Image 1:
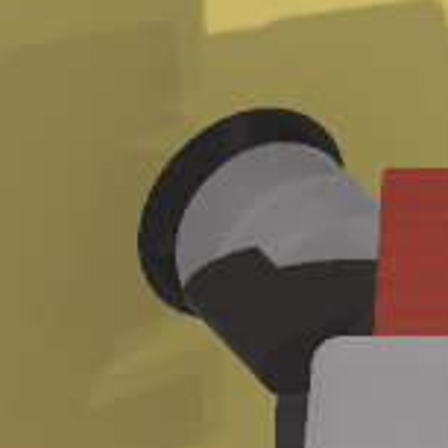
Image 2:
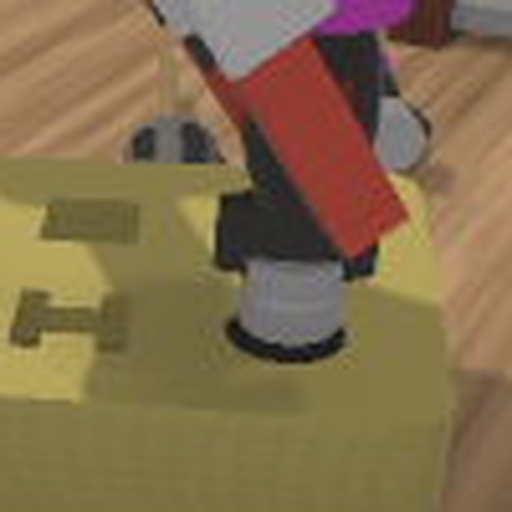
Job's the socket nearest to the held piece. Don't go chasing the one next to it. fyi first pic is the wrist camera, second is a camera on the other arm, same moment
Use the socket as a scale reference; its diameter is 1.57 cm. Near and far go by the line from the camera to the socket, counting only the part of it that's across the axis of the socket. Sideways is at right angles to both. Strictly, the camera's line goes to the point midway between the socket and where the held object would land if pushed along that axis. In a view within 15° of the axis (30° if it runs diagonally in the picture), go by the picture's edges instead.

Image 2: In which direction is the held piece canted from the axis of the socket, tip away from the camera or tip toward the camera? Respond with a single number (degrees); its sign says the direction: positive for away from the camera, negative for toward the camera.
1
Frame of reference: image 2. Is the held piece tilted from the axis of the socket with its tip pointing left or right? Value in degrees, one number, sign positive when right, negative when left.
0
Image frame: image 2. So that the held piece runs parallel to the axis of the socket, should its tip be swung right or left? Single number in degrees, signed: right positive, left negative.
0
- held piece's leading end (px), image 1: (260, 227)
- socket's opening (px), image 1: (244, 215)
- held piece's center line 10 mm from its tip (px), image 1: (330, 297)
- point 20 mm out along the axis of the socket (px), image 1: (389, 355)
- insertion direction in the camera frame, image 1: [-0.56, -0.52, 0.65]
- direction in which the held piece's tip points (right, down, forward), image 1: [-0.55, -0.53, 0.64]
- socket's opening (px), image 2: (285, 332)
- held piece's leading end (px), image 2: (287, 320)
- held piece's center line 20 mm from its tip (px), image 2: (301, 194)
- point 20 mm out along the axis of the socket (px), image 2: (298, 207)
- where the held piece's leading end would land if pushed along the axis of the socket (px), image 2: (286, 332)
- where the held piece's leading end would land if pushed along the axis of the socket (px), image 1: (246, 214)
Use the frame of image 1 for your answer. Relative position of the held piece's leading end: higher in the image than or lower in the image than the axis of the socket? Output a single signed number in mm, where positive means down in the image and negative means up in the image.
-0.1
